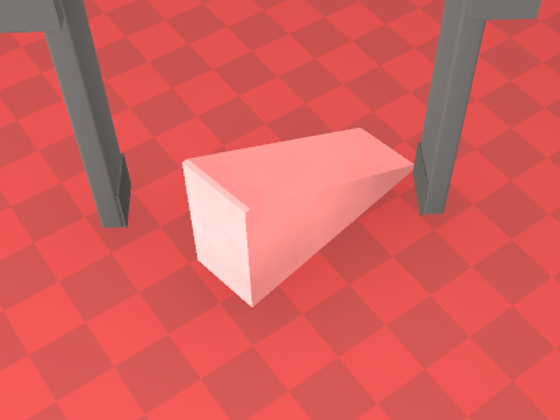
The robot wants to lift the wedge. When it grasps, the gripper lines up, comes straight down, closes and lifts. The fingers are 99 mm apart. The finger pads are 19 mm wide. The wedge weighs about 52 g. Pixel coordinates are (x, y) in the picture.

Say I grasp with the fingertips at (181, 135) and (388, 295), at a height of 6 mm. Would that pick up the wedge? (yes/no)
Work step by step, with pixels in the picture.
Way in: clear.
The fingers overlap it by 32 mm from their tips.
Width at the pads: 26 mm
Once gripped, the pads press on it head-on.
Weight: about 52 g
Center of mass: (286, 201), 1 mm horizontally from the middle of where it's gripped
The pads can hold that.
Answer: yes
